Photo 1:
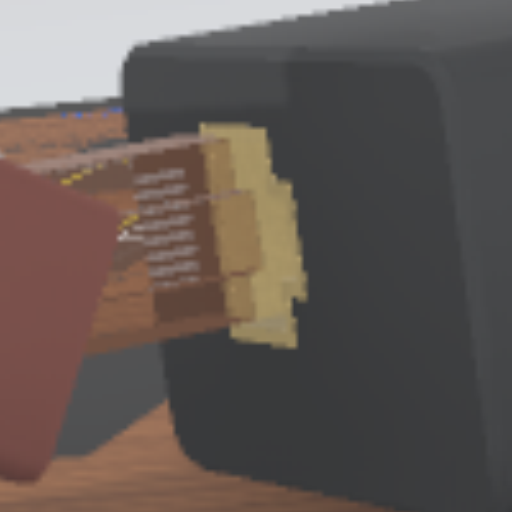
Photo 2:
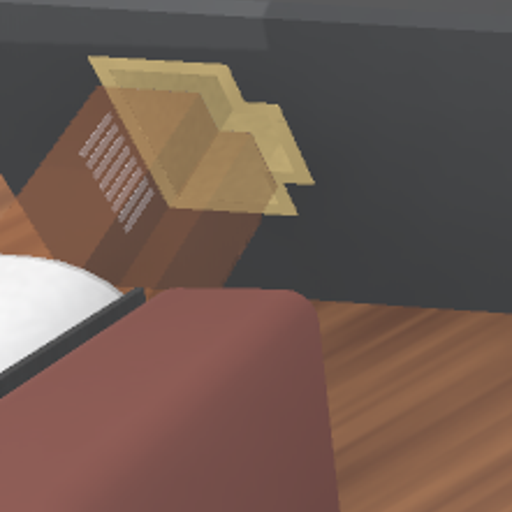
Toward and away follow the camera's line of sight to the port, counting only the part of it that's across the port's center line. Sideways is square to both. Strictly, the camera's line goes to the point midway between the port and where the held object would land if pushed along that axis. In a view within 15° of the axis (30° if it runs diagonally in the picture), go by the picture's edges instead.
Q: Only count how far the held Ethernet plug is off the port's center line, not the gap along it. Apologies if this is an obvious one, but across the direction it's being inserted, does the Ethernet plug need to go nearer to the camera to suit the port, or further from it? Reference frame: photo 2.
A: further
